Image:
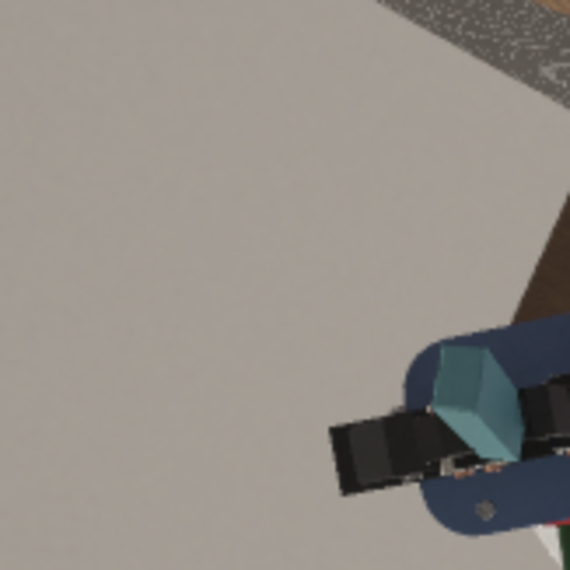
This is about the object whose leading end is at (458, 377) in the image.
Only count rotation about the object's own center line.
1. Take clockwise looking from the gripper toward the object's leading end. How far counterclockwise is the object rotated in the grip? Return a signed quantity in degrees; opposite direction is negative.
18.5

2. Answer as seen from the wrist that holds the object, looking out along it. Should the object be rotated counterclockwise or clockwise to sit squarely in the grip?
clockwise
